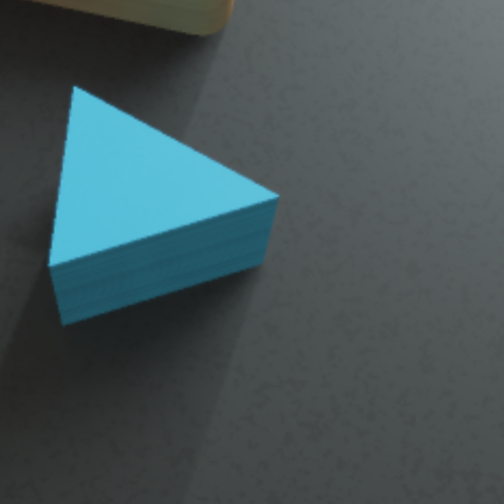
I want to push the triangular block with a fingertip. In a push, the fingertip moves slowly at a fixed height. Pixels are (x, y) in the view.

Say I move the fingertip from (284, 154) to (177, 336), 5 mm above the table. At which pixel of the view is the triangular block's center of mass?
(135, 218)

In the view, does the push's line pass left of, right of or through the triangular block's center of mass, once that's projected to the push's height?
Right of it

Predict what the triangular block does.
It slides, and turns clockwise by about 70° (seen from above).
